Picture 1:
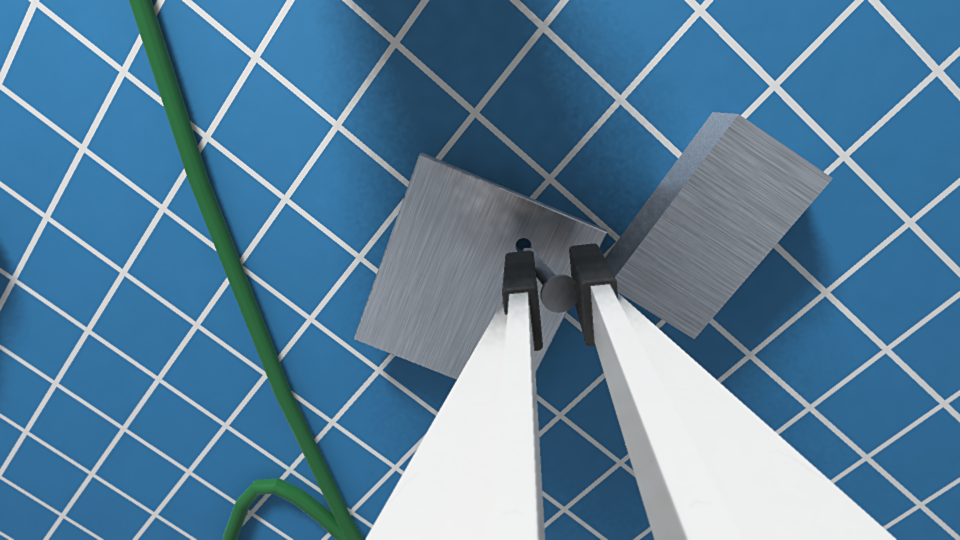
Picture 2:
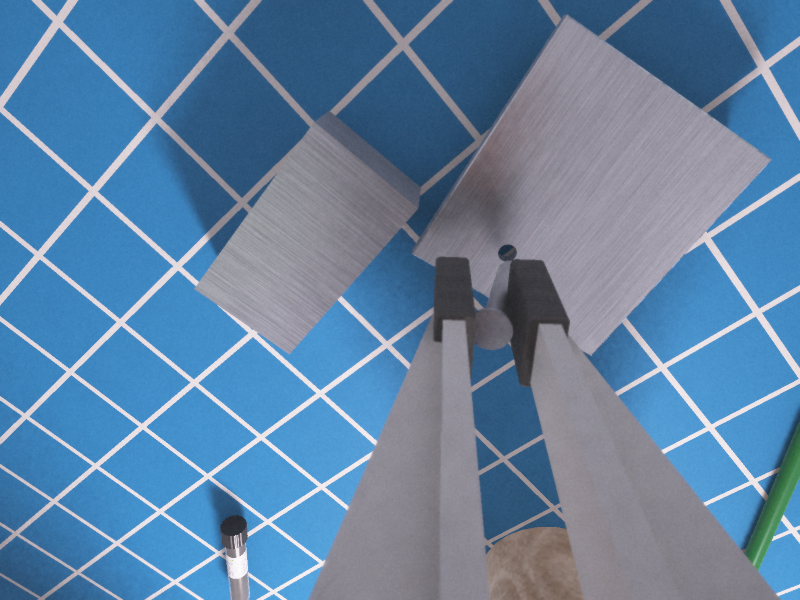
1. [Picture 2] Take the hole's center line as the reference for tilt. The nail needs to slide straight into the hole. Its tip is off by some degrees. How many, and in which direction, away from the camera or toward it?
5 degrees, away from the camera.
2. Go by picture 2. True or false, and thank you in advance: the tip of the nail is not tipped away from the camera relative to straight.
False
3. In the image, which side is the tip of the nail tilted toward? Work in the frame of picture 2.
Right
